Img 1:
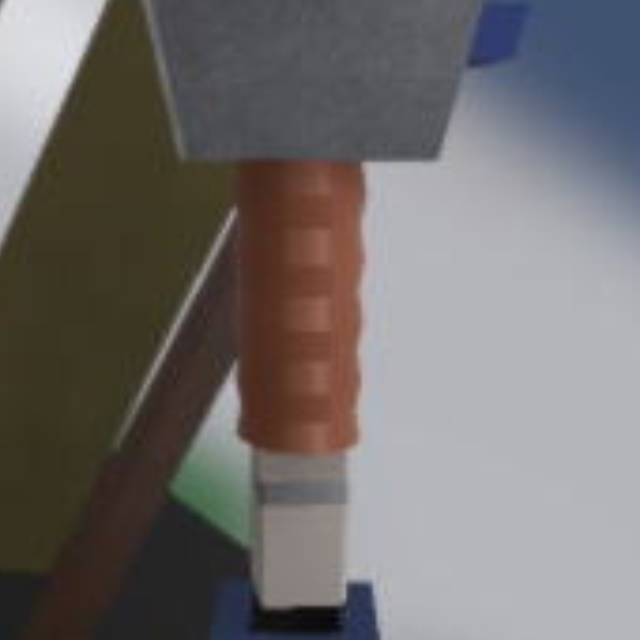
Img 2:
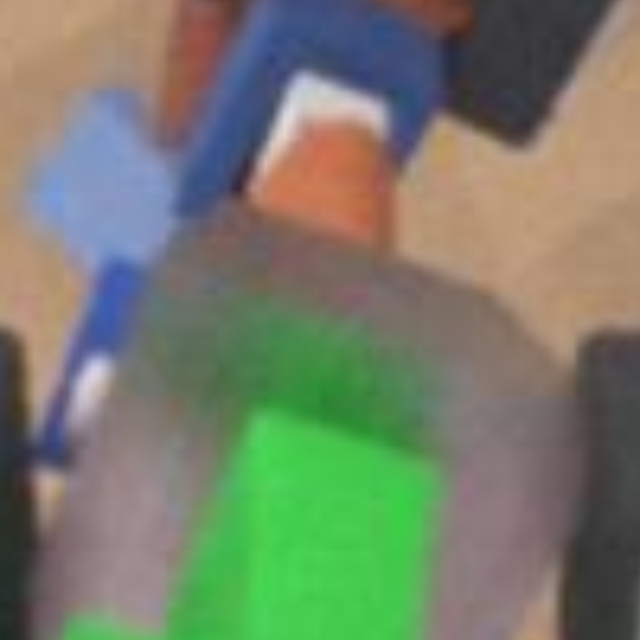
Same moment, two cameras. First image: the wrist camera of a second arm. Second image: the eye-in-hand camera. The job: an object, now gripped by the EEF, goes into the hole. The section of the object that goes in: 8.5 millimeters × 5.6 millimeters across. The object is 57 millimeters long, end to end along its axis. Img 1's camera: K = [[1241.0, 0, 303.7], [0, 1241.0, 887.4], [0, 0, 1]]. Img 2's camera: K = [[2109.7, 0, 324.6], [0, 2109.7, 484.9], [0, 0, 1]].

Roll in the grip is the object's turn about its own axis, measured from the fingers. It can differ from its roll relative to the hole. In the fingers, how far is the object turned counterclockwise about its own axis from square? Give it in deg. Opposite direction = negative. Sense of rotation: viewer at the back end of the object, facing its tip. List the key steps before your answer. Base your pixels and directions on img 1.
Across its tip, its midline runs from (257, 589) to (335, 587)
Square in the fingers, that would run from (261, 593) to (331, 583)
So it's rolled about 21° clockwise
Answer: -21
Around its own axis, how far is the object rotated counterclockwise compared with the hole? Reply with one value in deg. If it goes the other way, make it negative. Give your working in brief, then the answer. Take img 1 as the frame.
Across its tip, its midline runs from (257, 589) to (335, 587)
Matched to the hole, that would run from (257, 588) to (336, 589)
So it's rolled about 6° counterclockwise
Answer: 6
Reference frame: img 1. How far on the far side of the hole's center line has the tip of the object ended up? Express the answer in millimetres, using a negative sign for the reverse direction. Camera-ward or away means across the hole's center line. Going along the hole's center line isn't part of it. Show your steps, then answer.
Img 1: tip at (296, 588), hole at (295, 611)
Img 2: tip at (317, 150), hole at (305, 157)
Let g be the gap along the axis, d the offset away from img 1's camera, and s the offset to the right in img 1
s ≈ 0.1 mm
In img 1 it looks 1.5 mm out along the axis: 0.95 g + 0.32 d = 1.5
In img 2 it looks -0.5 mm out along the axis: 0.41 g + 0.82 d - 0.4 s = -0.5
Solving: g = 2.1 mm, d = -1.6 mm
Answer: -1.6
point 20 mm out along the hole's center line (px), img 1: (294, 295)
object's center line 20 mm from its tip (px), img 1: (298, 259)
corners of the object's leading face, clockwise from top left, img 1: (252, 572), (328, 571), (343, 605), (261, 607)
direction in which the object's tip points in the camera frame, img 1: [-0.01, 0.87, 0.50]
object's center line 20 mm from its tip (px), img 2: (309, 314)
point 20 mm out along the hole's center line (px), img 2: (302, 316)
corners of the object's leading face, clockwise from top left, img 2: (299, 73), (386, 106), (334, 223), (250, 192)
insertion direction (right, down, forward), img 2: [0.00, -0.54, 0.84]
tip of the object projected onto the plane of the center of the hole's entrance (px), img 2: (317, 135)
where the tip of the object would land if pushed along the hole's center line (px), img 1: (296, 618)
